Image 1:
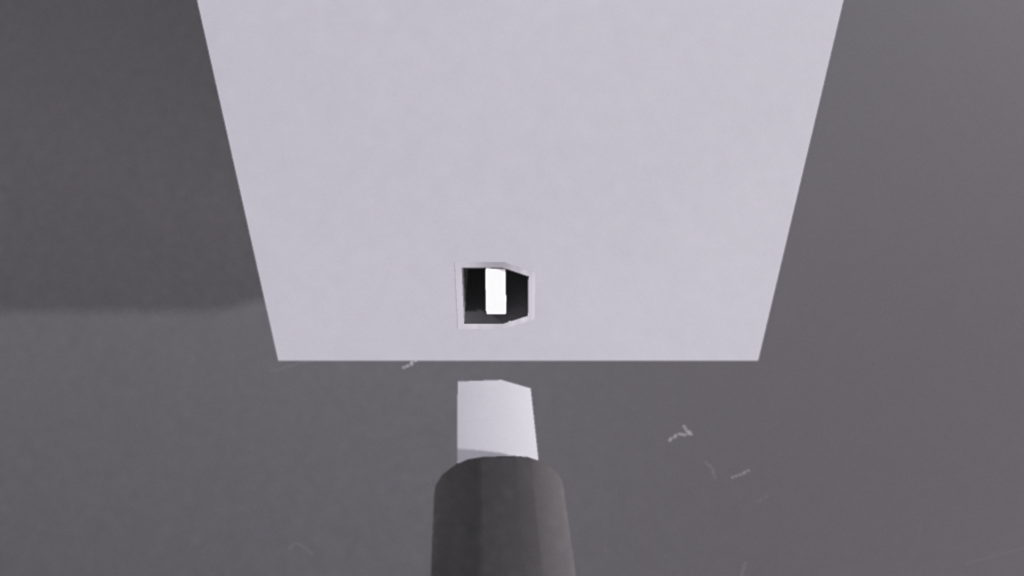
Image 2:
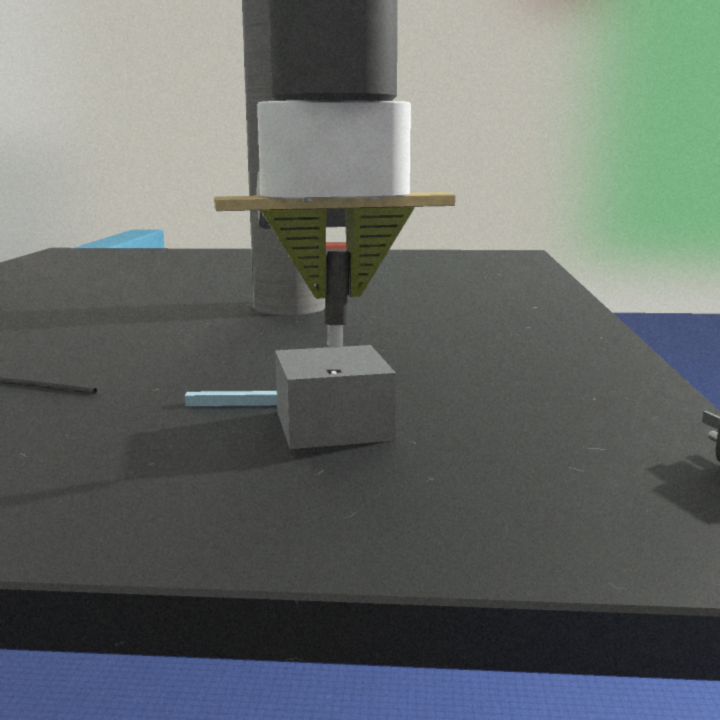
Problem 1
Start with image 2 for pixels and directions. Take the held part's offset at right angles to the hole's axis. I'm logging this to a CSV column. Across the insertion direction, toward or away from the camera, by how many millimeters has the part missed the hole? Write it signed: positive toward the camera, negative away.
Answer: 3
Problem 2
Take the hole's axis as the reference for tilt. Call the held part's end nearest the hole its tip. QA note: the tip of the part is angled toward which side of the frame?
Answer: Left
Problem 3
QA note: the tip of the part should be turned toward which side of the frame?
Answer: Right
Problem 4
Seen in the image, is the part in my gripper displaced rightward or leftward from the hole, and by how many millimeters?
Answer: Rightward, 1 mm
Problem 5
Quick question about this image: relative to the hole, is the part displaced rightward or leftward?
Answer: It's displaced rightward.
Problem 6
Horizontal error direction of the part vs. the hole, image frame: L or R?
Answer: R
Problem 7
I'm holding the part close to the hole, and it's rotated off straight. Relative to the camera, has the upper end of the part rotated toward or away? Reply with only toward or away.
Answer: away
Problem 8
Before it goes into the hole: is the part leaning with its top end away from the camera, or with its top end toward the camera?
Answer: away
